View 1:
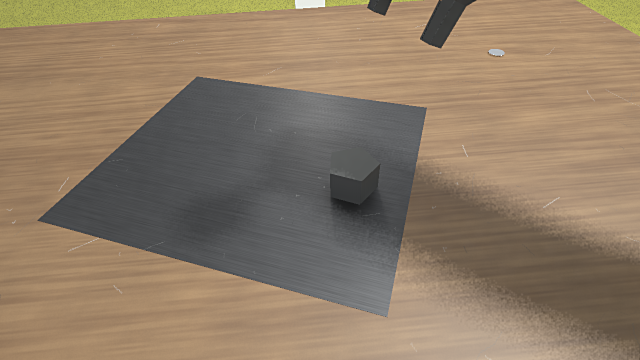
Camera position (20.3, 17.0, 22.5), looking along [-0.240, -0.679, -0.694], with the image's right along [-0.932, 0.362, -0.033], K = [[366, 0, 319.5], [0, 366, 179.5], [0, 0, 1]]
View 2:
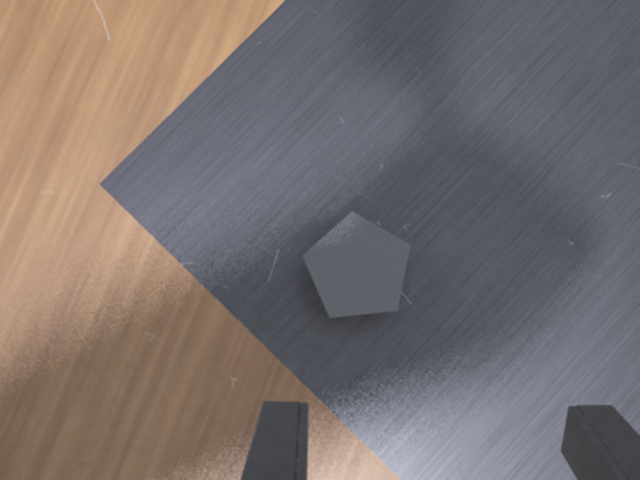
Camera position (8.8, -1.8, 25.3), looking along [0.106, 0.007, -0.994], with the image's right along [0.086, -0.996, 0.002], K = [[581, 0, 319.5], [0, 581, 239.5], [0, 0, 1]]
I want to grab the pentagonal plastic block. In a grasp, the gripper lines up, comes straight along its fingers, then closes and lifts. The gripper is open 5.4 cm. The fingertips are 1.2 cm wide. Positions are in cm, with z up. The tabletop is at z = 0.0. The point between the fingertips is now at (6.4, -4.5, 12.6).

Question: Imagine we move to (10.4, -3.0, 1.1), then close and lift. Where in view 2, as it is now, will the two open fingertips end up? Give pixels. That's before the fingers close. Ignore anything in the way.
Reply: (286, 265) and (415, 266)

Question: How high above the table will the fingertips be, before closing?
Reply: 1.1 cm

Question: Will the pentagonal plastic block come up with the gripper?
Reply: Yes.
